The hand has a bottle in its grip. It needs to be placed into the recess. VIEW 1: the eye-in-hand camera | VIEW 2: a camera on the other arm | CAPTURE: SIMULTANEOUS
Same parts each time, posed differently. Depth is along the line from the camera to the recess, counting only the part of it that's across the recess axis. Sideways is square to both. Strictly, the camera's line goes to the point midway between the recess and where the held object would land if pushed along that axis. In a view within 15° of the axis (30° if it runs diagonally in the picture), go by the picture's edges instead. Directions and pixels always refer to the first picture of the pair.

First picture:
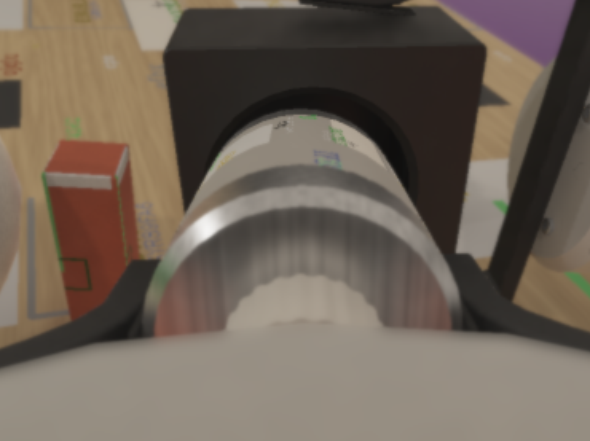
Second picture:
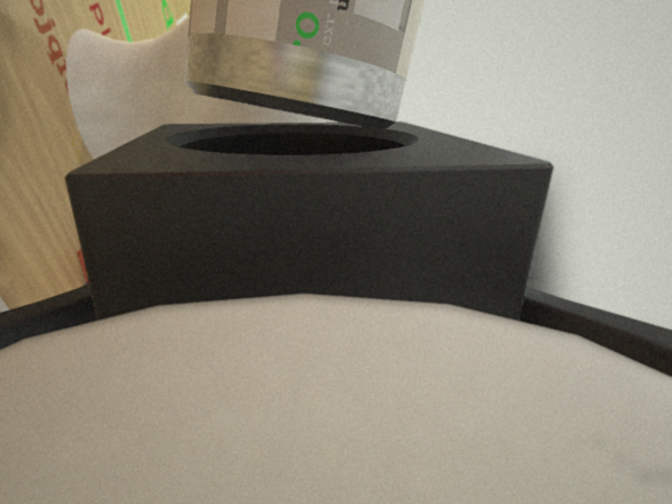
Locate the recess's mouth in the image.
(312, 195)

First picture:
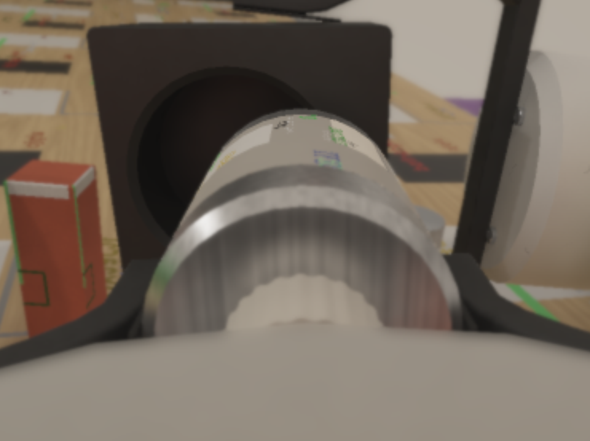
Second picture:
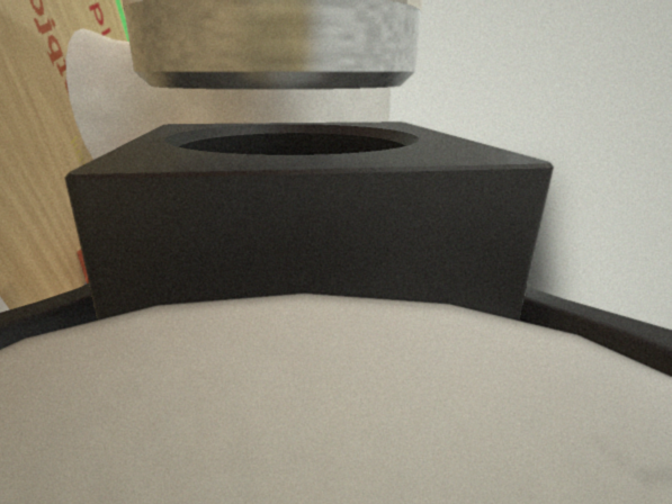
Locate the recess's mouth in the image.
(233, 177)

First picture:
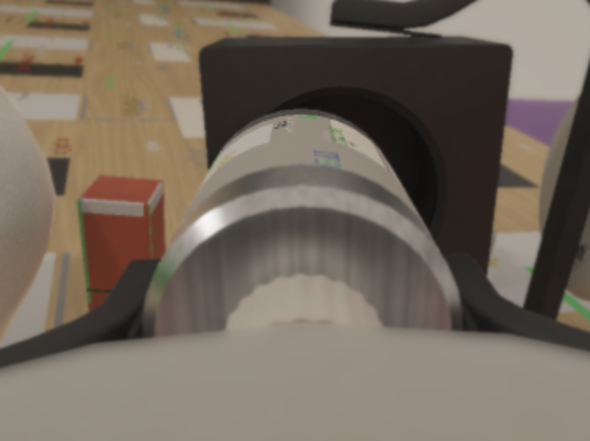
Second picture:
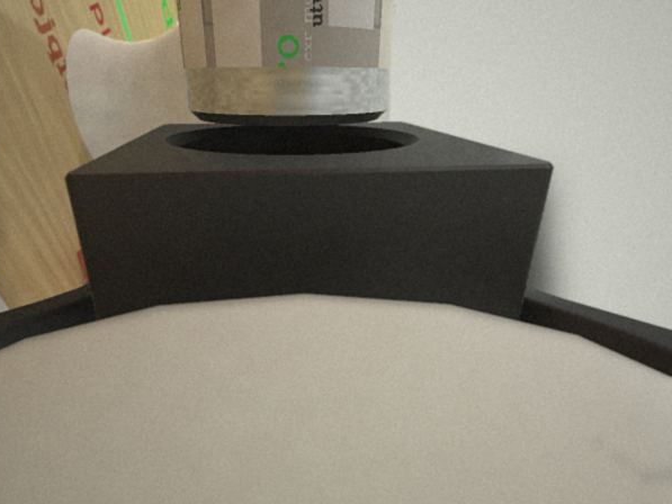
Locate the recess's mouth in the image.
(340, 199)

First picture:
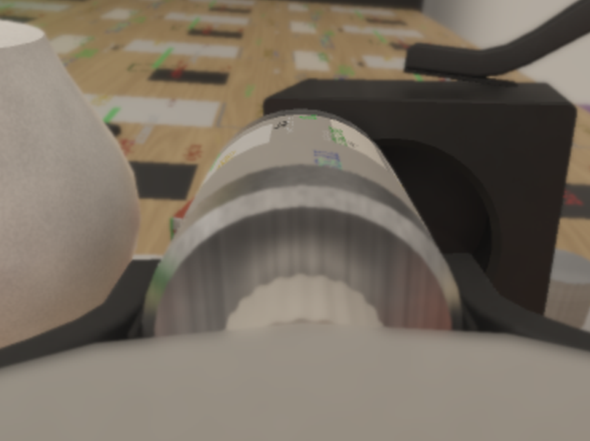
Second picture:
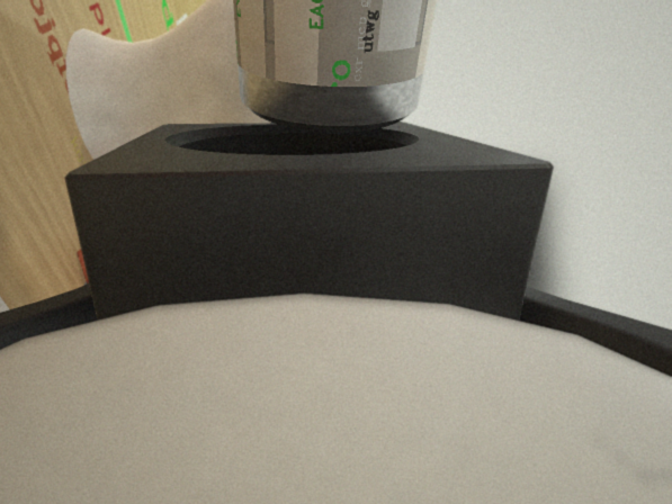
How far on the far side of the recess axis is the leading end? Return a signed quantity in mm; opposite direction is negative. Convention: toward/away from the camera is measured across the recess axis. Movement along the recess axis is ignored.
-1
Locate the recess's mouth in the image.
(390, 246)

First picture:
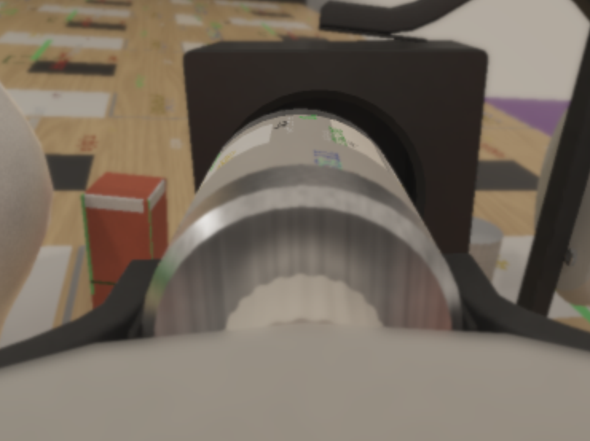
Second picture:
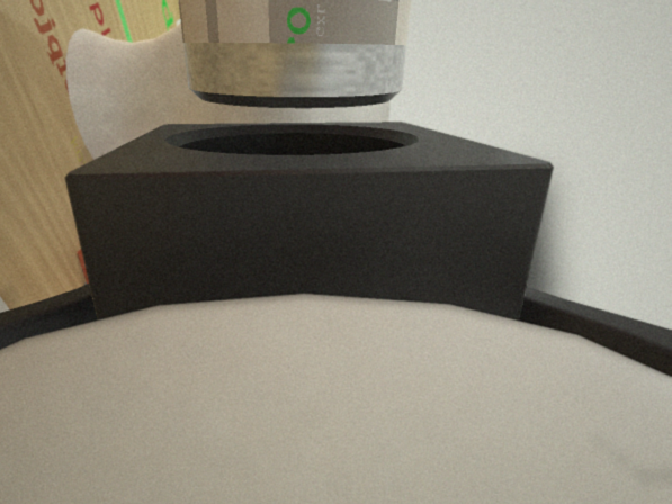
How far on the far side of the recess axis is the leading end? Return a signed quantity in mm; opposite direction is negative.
0
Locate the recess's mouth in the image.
(319, 199)

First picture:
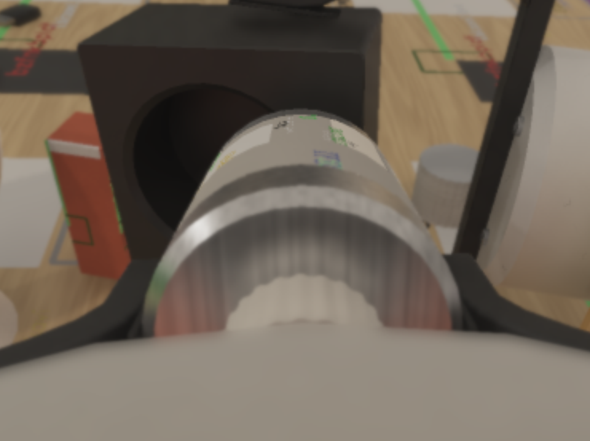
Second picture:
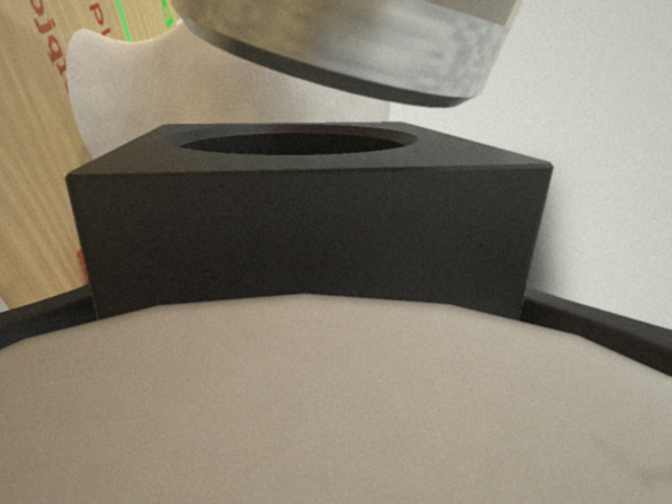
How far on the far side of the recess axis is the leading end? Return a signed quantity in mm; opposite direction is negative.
-15
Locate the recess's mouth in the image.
(217, 182)
